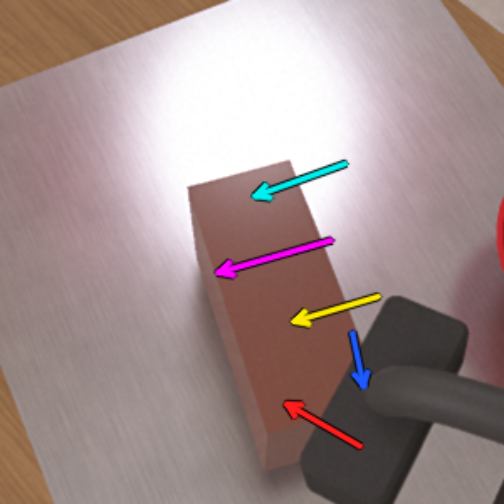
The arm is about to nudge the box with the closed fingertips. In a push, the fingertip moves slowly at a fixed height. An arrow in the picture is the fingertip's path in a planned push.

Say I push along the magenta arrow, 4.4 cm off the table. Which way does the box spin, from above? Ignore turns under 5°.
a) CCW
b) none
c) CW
a
